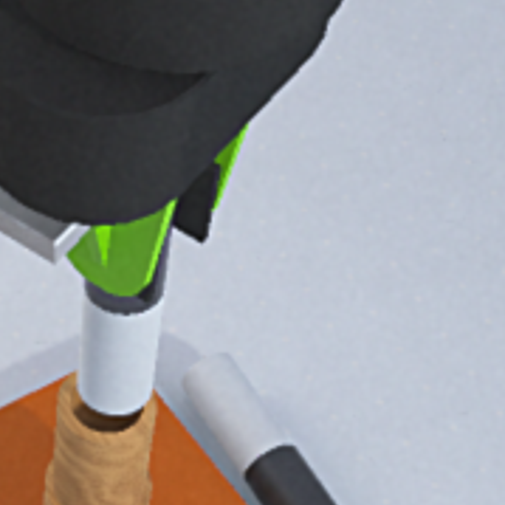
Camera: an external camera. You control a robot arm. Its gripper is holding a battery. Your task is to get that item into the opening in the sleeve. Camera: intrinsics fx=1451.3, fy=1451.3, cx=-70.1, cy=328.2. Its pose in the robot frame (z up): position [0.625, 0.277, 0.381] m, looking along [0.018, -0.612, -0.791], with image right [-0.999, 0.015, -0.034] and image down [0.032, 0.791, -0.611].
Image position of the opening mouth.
(107, 402)

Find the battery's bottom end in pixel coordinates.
(114, 385)

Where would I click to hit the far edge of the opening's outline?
(110, 372)

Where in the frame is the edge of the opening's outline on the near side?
(103, 433)

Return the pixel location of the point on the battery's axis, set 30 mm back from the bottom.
(122, 306)

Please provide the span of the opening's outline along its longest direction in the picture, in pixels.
74 px

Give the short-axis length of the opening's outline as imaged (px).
60 px

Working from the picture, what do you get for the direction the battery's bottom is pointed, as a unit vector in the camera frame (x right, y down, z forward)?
[0.04, 0.64, 0.77]

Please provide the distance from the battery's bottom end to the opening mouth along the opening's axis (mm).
10.4 mm

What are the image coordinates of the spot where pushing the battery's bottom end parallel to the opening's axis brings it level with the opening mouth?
(111, 409)

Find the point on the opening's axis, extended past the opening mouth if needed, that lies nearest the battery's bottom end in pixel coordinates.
(109, 378)

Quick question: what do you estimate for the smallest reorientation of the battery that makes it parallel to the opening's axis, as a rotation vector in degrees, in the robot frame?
[-2, 0, 0]

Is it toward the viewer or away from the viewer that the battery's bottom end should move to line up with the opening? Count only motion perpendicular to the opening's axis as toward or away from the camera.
Away

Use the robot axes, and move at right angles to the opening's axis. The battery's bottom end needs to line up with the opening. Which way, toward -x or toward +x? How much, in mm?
+x, 1.0 mm

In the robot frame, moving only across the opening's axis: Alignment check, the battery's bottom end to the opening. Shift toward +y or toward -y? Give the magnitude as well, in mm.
-y, 2.3 mm

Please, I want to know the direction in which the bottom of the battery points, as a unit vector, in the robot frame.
[-0.01, 0.03, -1.00]

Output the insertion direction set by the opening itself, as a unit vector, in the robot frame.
[0.00, 0.00, -1.00]
